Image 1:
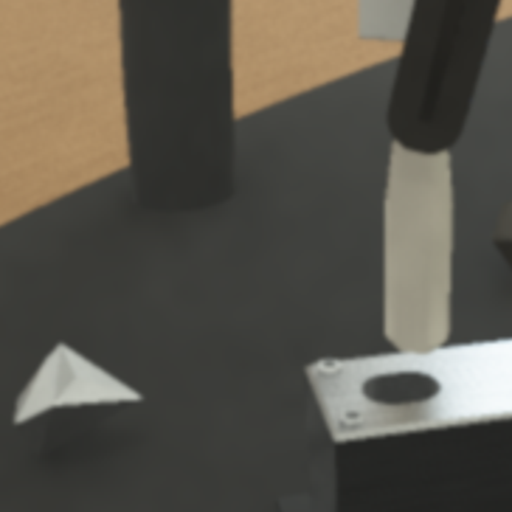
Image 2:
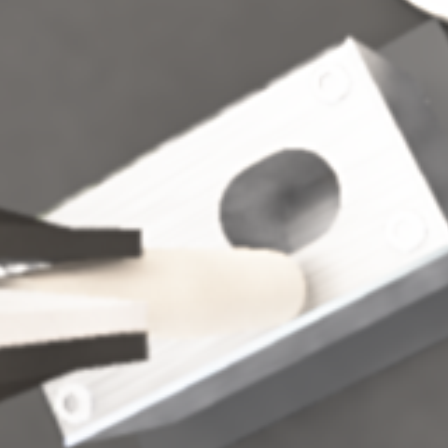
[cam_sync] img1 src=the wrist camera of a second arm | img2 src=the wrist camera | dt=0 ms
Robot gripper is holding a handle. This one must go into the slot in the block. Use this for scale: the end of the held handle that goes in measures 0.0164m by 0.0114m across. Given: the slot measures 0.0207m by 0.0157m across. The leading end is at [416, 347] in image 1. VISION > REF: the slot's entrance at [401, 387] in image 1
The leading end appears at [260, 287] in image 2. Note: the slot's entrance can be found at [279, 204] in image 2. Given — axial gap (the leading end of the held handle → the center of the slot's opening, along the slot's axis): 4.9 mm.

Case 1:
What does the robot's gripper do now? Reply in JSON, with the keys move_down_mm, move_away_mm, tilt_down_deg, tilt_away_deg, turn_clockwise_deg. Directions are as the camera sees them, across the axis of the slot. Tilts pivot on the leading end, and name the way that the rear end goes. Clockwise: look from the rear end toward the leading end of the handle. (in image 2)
{"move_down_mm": -13.0, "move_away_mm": -0.2, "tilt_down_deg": -1, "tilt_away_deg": 1, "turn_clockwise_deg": -31}

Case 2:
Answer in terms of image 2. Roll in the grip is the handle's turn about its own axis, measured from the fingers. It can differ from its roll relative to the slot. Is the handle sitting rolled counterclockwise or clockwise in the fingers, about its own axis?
clockwise
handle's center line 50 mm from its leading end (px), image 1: [419, 167]
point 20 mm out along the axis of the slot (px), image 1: [402, 318]
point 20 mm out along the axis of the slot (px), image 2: [236, 196]
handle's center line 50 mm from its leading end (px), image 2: [132, 295]
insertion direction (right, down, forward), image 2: [0.36, 0.06, 0.93]
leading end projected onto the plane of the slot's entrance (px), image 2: [270, 287]
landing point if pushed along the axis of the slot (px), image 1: [416, 363]

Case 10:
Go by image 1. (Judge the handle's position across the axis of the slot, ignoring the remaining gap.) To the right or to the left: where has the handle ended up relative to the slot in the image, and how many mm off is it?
To the right, 3.8 mm
